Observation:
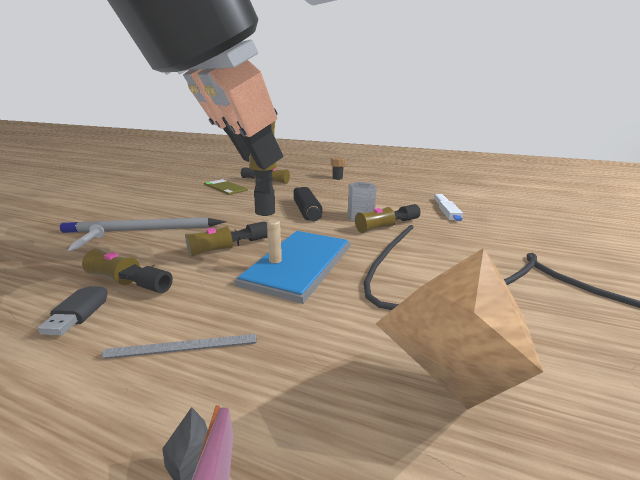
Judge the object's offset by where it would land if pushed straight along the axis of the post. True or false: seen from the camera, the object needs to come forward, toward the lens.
True
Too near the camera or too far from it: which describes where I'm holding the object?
Too far from it.
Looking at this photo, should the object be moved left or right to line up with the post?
It should be moved right.
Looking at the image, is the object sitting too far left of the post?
Yes
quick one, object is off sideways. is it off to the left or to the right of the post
to the left
